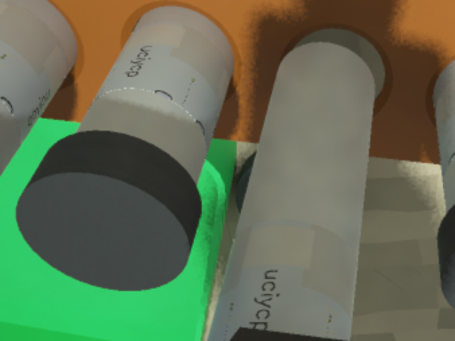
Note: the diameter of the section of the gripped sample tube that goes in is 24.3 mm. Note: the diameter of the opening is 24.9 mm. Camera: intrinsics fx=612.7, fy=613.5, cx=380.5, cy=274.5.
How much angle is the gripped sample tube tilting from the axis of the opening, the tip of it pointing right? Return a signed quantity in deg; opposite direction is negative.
2

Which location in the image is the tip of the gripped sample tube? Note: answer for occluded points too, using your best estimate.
[326, 83]

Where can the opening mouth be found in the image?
[335, 79]

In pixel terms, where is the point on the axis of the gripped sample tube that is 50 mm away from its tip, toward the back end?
[298, 238]

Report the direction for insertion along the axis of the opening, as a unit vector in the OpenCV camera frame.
[0.00, -0.74, 0.67]

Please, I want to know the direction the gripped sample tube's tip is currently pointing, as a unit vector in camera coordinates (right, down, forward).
[0.06, -0.80, 0.60]

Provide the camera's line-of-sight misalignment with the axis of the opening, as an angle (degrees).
30 degrees

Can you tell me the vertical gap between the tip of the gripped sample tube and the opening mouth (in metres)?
0.003 m

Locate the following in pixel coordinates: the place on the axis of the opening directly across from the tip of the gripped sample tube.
[335, 85]

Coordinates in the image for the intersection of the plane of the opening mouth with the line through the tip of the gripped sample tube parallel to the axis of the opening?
[327, 77]
